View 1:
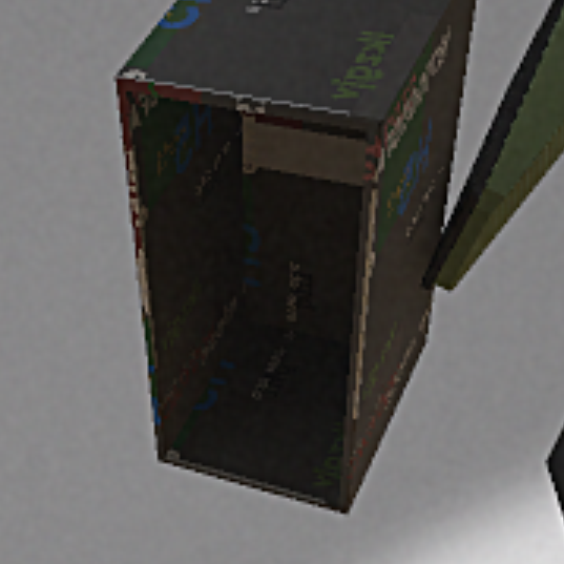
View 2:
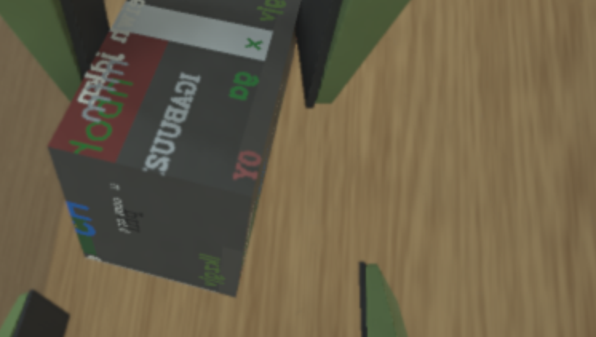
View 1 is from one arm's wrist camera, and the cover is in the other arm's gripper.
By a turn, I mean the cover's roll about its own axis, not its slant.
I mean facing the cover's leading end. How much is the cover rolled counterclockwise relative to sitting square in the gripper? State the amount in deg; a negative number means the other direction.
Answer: 15.9
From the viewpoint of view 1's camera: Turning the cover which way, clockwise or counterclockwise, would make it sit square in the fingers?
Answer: clockwise
